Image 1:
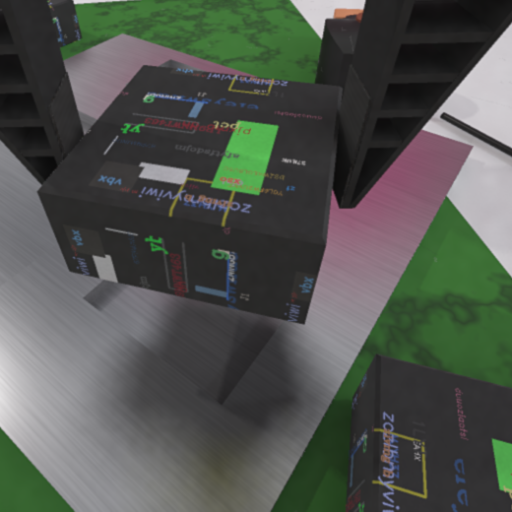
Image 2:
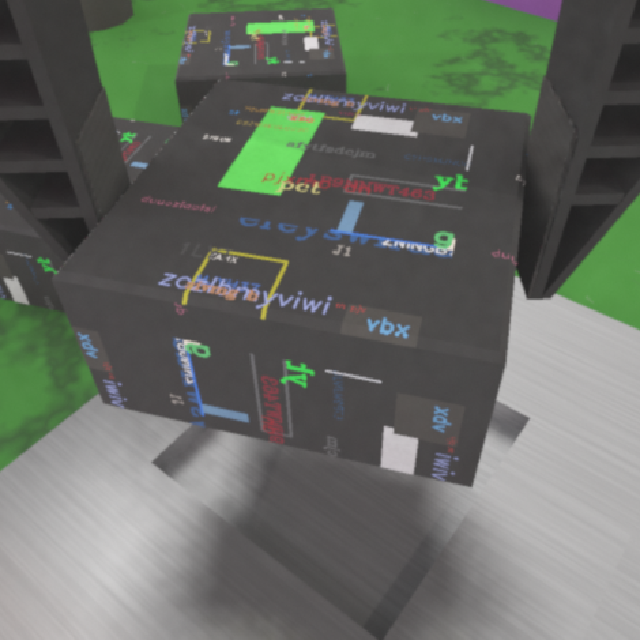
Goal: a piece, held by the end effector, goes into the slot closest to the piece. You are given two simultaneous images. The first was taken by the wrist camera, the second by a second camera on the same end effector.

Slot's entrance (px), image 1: (203, 283)
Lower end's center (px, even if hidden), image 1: (212, 215)
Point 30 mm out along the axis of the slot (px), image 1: (200, 224)
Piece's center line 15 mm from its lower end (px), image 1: (211, 174)
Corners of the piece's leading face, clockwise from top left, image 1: (154, 145), (321, 170), (300, 322), (75, 271)
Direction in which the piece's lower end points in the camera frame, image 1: [0.02, 0.71, 0.71]
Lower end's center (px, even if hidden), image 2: (327, 314)
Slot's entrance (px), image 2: (344, 439)
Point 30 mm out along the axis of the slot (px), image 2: (346, 348)
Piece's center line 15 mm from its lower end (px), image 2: (326, 251)
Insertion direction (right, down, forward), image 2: [0.02, 0.71, 0.71]
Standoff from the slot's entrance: 36 mm
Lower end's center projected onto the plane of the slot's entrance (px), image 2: (328, 430)
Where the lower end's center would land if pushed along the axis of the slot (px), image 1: (213, 289)
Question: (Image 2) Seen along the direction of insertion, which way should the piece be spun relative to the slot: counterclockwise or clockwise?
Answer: It should be spun clockwise.
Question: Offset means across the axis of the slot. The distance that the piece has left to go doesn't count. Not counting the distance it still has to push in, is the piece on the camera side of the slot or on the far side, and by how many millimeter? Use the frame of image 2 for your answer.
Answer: On the far side, 3 mm.
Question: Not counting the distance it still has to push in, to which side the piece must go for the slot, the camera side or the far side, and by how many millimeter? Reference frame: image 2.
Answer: To the camera side, 3 mm.
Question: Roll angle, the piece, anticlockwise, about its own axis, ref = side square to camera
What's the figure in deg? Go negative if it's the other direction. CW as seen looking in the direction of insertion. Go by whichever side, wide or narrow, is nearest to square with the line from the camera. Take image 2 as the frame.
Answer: -16
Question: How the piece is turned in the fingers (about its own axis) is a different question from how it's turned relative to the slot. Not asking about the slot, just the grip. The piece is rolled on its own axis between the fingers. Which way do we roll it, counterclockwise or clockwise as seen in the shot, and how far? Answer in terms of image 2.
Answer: Counterclockwise, 16°
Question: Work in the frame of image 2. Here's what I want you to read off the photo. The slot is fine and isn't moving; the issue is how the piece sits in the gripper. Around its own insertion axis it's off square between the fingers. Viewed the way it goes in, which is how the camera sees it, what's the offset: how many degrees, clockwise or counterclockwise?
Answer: 16 degrees clockwise
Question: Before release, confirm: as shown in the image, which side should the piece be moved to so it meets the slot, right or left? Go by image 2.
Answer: Right
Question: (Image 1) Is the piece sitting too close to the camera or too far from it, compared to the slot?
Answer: Too close
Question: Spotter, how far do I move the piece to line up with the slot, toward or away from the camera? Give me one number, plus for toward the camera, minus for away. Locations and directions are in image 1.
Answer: -3 mm
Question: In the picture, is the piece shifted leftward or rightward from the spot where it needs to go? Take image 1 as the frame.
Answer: It's shifted rightward.
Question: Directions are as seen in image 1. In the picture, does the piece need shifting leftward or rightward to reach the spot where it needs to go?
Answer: It needs shifting leftward.
